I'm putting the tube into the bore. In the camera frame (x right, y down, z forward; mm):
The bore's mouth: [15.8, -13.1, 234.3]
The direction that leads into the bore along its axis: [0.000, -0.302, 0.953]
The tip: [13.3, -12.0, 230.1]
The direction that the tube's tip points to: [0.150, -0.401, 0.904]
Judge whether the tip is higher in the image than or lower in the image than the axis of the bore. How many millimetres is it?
0 mm
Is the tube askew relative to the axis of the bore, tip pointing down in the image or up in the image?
up
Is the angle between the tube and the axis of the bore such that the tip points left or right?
right
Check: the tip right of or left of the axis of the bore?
left
